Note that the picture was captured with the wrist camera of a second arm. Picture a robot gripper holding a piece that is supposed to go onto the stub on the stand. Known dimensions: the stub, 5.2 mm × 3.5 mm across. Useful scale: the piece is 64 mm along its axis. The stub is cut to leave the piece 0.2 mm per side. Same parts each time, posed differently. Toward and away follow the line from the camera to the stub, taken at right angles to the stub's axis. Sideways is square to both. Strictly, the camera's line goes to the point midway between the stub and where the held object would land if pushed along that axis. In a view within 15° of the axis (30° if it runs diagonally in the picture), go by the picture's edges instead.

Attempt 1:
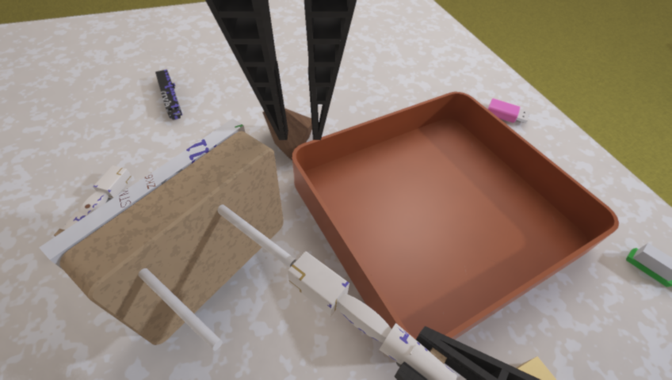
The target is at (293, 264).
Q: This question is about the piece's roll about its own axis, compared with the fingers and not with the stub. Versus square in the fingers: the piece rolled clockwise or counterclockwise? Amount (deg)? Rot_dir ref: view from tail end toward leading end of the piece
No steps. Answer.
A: 0 deg
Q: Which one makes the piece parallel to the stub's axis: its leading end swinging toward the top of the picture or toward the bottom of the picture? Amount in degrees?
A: 0 deg
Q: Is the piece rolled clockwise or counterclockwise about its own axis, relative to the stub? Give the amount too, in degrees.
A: 0 deg
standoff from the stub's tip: 2.0 mm

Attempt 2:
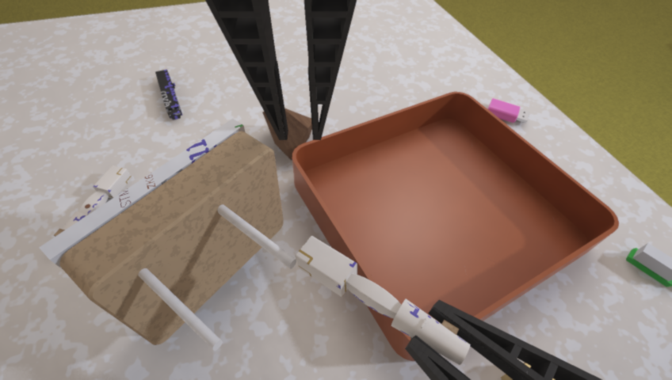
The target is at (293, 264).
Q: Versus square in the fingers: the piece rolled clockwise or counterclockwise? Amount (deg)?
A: 0 deg
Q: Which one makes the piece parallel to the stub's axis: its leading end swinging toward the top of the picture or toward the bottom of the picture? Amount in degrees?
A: 3 deg up
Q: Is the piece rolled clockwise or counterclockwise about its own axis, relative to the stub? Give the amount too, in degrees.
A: 5 deg counterclockwise
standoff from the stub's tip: 1.0 mm

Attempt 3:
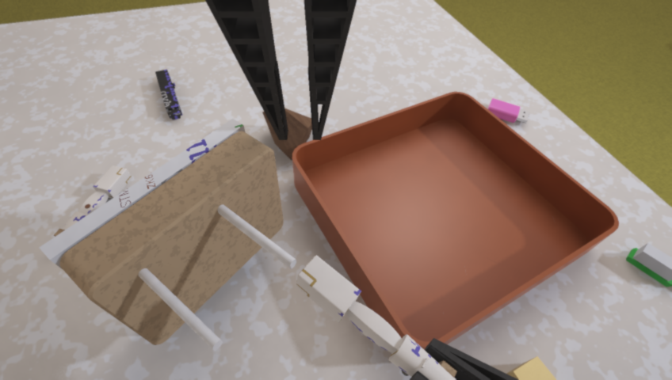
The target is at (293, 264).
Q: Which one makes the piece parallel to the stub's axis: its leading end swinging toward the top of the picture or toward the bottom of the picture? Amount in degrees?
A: 2 deg down
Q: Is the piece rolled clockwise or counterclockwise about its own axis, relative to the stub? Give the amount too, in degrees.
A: 1 deg clockwise
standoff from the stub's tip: 6.8 mm

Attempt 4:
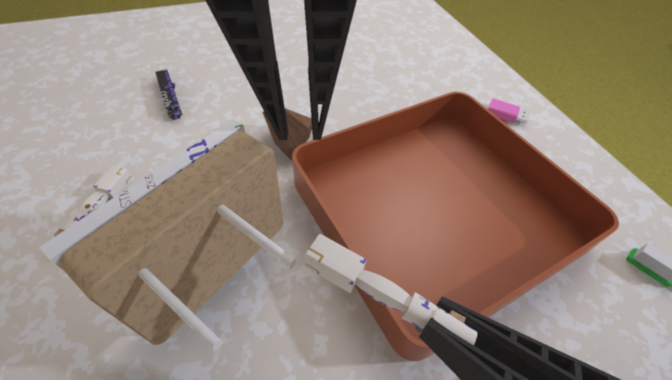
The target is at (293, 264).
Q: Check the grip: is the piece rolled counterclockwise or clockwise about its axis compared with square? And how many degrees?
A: 30 deg counterclockwise
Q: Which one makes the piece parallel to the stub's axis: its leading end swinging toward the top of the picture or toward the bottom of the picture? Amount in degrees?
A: 6 deg up
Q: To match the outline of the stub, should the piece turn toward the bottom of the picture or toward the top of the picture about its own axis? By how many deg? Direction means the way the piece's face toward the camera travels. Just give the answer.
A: 1 deg up
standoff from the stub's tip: 2.6 mm

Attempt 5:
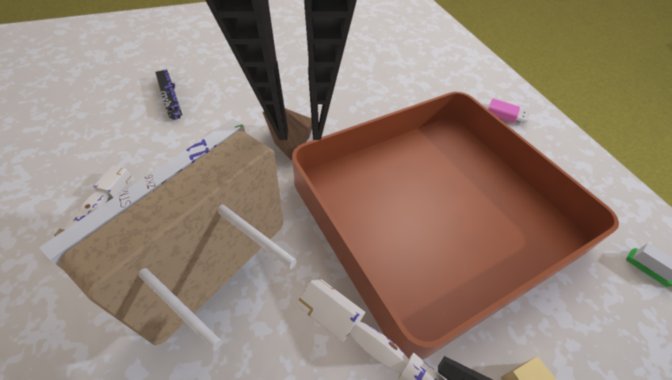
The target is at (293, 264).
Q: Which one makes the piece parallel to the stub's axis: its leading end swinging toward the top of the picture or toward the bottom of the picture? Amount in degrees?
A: 0 deg
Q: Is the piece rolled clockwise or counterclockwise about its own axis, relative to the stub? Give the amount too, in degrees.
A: 32 deg counterclockwise
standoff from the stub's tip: 11.4 mm

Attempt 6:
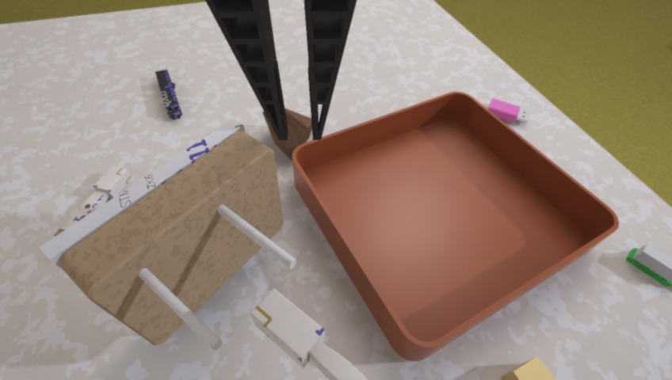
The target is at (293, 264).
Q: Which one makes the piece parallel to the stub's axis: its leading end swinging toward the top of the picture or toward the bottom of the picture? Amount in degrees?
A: 0 deg
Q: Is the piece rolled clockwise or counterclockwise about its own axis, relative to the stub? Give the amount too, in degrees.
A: 0 deg
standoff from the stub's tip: 7.1 mm

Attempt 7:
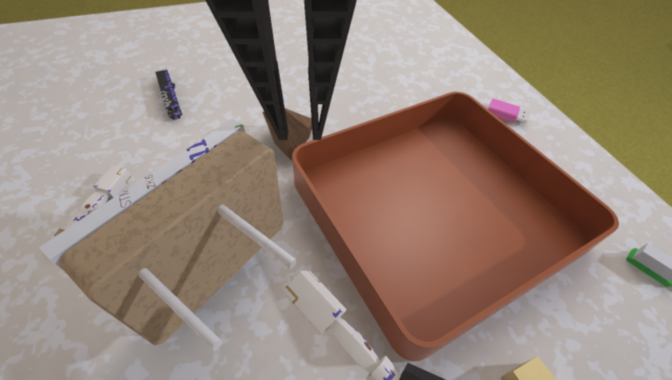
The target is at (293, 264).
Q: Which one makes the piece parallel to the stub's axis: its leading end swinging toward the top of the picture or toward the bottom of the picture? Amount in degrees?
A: 9 deg down
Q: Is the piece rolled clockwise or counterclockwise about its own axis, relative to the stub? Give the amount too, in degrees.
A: 28 deg counterclockwise
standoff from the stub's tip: 4.7 mm

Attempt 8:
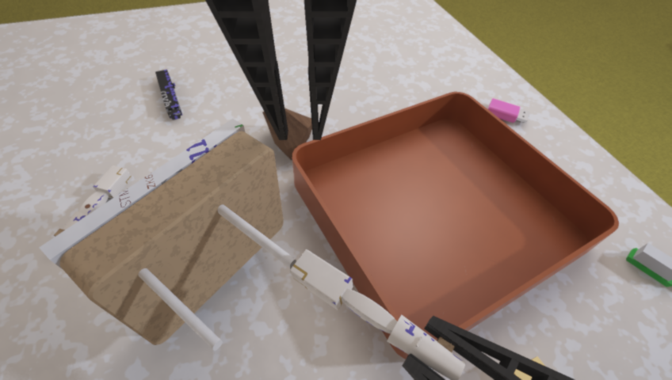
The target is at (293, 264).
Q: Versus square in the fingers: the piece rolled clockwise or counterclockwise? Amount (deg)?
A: 0 deg
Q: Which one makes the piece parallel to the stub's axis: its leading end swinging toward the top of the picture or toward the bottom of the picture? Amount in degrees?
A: 3 deg up
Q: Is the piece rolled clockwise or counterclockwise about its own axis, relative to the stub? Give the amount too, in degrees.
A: 10 deg counterclockwise
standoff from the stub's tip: 2.5 mm
